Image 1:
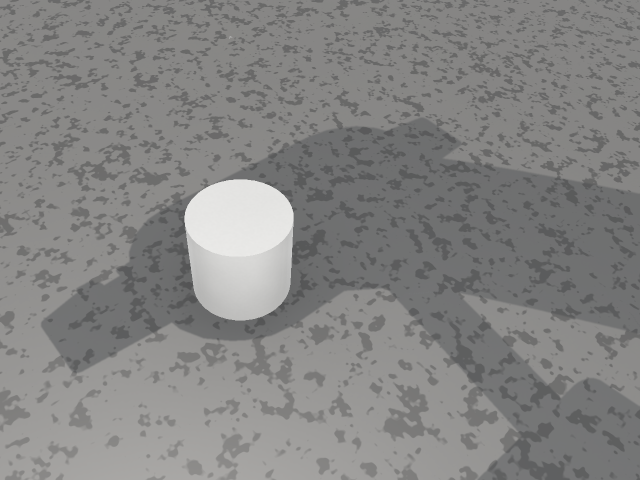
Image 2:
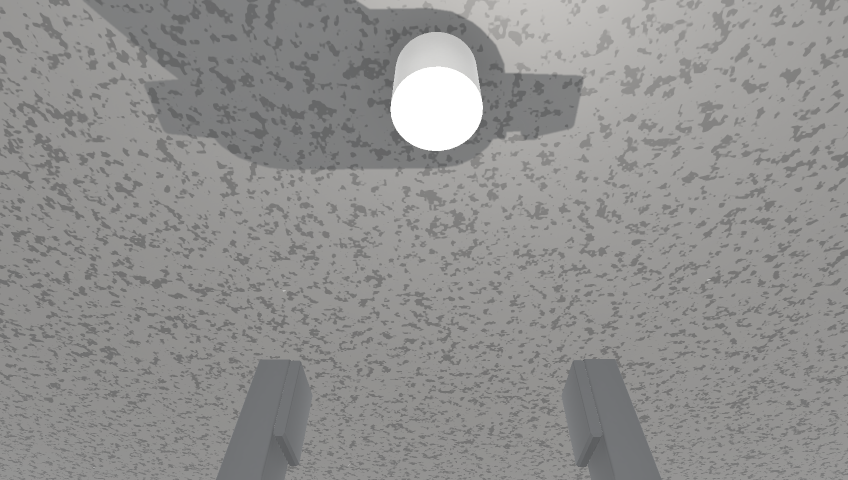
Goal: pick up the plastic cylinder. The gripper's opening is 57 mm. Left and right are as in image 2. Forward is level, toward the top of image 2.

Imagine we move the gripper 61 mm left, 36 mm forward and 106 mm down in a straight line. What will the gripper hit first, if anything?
The plastic cylinder
